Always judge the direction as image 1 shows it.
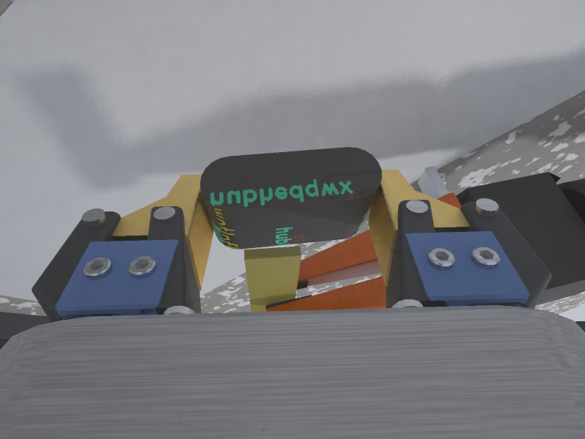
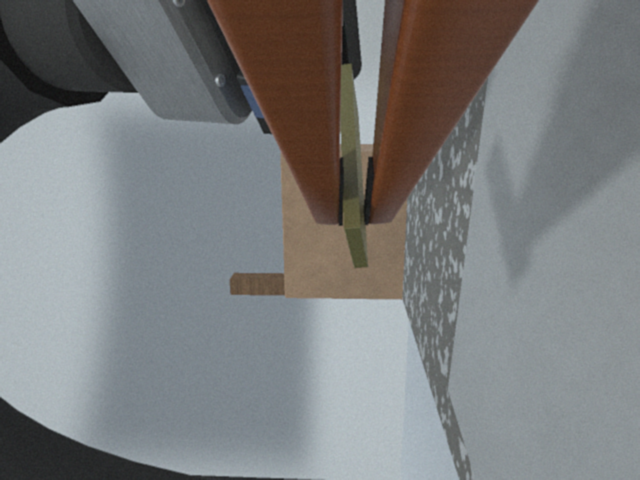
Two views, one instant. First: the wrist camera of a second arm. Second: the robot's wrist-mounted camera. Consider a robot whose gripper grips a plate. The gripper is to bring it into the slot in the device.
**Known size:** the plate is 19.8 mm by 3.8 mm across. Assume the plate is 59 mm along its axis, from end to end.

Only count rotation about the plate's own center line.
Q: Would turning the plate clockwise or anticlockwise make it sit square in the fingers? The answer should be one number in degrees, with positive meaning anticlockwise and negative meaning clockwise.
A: 9

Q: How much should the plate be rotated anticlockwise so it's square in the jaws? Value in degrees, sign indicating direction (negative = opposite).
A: 9

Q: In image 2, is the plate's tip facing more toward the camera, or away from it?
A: away
